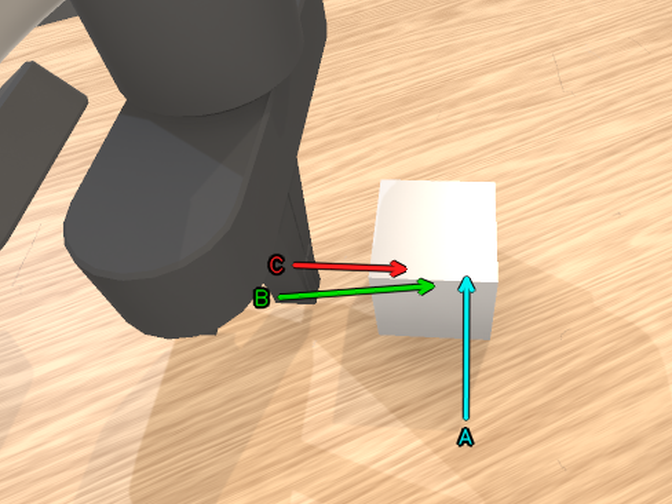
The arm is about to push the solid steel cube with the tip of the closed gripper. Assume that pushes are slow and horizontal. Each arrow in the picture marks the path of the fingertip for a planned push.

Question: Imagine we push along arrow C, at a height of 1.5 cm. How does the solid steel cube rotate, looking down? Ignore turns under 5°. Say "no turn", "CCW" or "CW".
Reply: no turn

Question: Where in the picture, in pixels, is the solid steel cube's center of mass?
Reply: [435, 260]

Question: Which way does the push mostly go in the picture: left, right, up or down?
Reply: right
